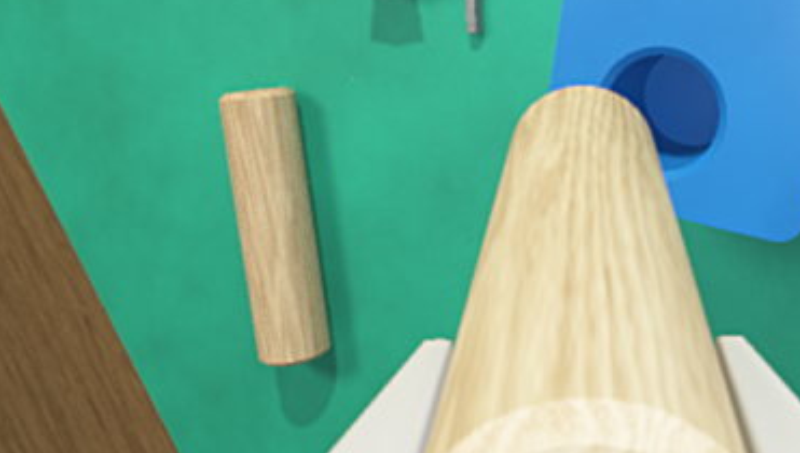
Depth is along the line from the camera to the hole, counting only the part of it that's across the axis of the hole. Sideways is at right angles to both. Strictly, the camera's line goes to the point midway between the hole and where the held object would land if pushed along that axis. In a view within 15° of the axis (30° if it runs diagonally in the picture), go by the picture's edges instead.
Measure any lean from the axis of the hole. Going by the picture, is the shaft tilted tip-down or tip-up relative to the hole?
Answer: tip-up

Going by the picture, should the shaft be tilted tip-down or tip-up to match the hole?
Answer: tip-down

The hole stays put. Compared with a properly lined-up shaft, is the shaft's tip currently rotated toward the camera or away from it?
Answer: The tip is rotated 13° away from the camera.

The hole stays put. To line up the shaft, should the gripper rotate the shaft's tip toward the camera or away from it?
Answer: Rotate the tip 13° toward the camera.
